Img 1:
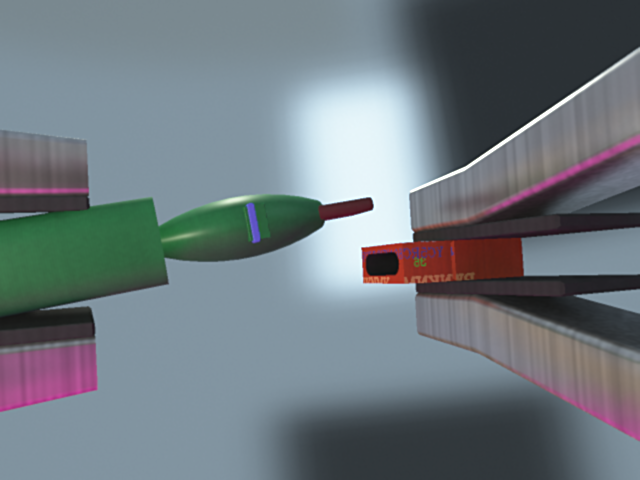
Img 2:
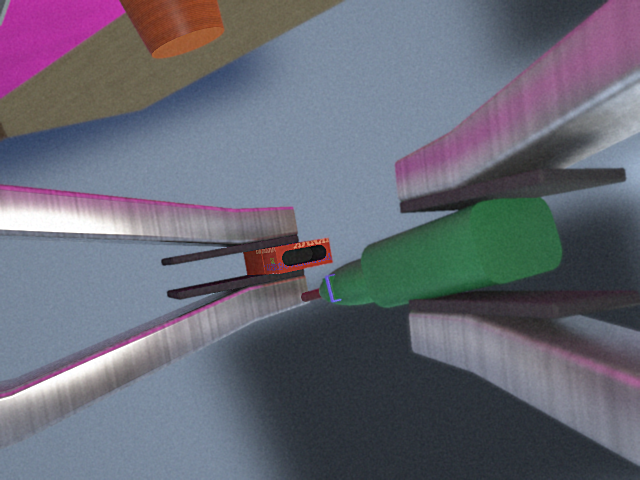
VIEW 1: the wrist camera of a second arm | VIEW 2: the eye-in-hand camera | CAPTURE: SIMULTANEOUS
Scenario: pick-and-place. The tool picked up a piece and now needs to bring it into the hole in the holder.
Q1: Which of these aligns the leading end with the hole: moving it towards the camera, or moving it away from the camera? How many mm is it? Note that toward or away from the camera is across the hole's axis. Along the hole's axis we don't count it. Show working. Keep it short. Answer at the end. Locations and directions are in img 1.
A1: Img 1: leading end at (362, 206), hole at (381, 264)
Img 2: leading end at (319, 294), hole at (304, 255)
Let g be the gap along the axis, d the offset away from img 1's camera, and s the offset downward in img 1
s ≈ -12.0 mm
In img 1 it looks 3.2 mm out along the axis: 0.89 g + 0.46 d + 0.03 s = 3.2
In img 2 it looks 3.1 mm out along the axis: 0.43 g + 0.9 d - 0.02 s = 3.1
Solving: g = 3.1 mm, d = 1.7 mm
Answer: towards, 1.7 mm
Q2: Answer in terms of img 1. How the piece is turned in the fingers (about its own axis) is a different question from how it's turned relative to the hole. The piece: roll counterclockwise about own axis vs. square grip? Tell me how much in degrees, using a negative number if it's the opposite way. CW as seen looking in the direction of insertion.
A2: +5
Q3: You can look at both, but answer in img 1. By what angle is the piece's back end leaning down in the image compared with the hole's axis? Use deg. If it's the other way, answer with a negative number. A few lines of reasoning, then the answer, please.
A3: Leading end at (362, 206)
50 mm back along its center line: (109, 251)
If it were straight, that would be at (104, 209)
The difference has a component of 41.3 px down in the image
At about 5.6 px/mm, that's 41.3 / 5.6 = 7.4 mm
Its back end leans asin(7.4 / 50) = 9° that way, so its leading end points up in the image
Answer: +9
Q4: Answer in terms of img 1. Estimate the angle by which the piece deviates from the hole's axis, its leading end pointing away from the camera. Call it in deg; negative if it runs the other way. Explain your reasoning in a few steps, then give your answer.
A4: If it were straight, the piece would be seen about 64° from end-on
It's seen about 69° from end-on
Its back end leans 69 - 64 = 5° away from the camera, so its leading end points towards the camera
Answer: -5
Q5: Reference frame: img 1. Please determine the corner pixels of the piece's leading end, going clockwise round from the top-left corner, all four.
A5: (351, 203), (372, 196), (374, 209), (353, 215)
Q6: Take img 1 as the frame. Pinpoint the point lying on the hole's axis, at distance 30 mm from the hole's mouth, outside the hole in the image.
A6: (238, 271)
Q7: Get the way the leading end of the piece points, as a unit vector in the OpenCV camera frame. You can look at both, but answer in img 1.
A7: [0.94, -0.18, 0.28]
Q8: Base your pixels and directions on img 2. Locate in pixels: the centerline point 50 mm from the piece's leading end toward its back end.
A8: (427, 262)
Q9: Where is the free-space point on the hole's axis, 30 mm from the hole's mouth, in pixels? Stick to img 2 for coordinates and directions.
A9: (354, 250)
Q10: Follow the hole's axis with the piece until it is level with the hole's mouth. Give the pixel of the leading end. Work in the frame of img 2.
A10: (314, 293)
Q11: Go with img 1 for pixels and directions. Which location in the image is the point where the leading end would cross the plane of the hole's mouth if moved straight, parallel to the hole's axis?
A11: (375, 206)
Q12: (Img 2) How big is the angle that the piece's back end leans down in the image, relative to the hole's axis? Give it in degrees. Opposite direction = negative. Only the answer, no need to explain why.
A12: -9
